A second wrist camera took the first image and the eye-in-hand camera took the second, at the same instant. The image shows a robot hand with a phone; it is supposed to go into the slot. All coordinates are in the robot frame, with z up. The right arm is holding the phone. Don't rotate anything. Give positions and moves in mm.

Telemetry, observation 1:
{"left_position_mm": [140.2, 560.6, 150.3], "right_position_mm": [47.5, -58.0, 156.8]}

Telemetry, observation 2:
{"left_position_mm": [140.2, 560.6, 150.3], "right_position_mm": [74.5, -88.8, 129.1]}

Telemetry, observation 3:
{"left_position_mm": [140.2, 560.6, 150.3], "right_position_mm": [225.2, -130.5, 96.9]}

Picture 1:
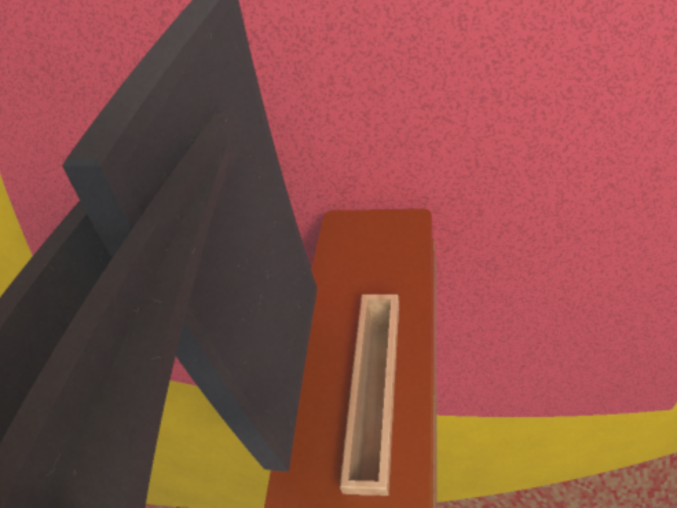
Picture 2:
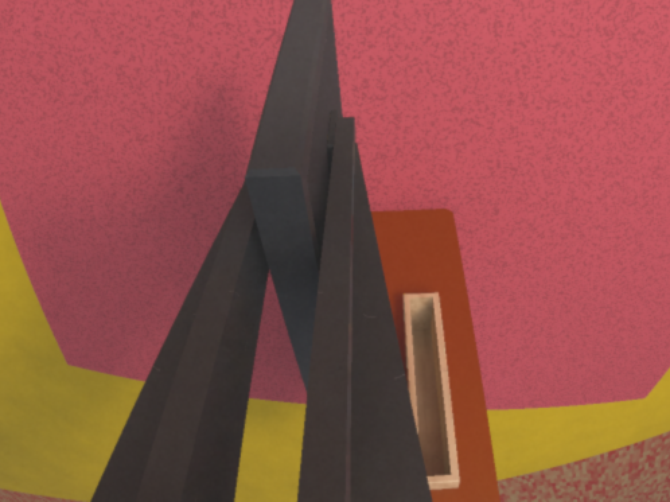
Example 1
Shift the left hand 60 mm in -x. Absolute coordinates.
[80.2, 560.6, 150.3]
